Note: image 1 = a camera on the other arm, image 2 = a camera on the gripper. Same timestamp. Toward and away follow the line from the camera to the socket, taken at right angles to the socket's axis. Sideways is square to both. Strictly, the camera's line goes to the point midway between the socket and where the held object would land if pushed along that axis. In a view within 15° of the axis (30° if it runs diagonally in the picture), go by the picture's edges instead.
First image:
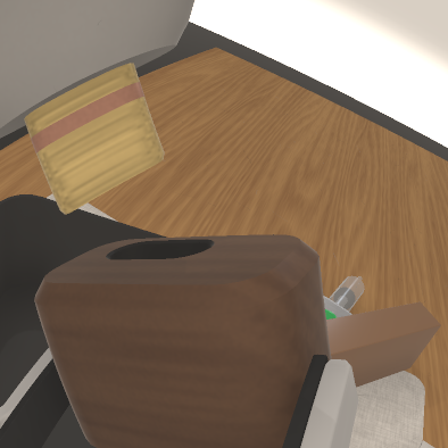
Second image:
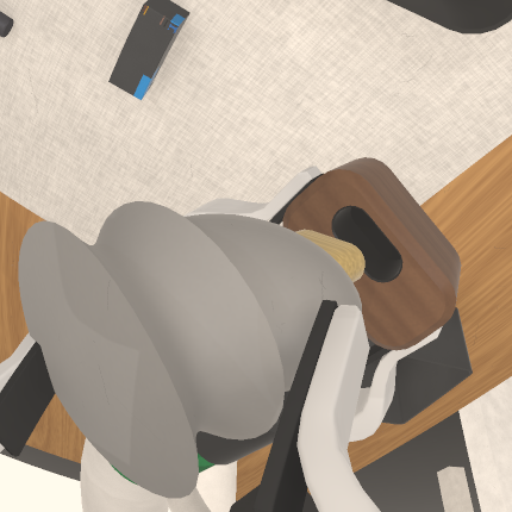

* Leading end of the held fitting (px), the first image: (113, 185)
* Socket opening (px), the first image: (157, 249)
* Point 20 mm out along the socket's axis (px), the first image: (142, 118)
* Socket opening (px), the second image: (366, 244)
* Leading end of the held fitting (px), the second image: (329, 254)
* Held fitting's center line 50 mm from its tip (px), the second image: (127, 342)
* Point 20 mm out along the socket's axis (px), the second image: (342, 274)
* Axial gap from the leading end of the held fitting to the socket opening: 10.9 mm
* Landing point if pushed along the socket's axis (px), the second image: (343, 239)
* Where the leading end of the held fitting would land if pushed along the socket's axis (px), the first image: (125, 256)

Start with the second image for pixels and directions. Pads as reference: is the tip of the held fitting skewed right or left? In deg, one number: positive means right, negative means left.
16

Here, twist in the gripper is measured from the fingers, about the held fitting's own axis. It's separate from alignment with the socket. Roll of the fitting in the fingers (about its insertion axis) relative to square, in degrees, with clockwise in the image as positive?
12°

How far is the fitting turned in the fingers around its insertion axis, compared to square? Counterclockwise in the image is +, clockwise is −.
-12°

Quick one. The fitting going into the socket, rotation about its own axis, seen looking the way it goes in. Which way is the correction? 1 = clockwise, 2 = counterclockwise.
1

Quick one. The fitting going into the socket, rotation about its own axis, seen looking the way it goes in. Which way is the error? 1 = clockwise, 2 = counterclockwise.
2

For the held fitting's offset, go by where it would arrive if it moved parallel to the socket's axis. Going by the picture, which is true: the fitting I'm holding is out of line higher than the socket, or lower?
higher

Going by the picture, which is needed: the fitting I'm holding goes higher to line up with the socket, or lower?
lower

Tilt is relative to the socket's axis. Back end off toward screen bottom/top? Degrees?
Toward screen top, 3°

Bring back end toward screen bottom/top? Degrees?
Toward screen bottom, 3°

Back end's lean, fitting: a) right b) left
b

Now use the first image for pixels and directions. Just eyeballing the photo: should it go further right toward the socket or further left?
It should go further right.

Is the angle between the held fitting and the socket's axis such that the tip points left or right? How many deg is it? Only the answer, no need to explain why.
Right, 17 degrees
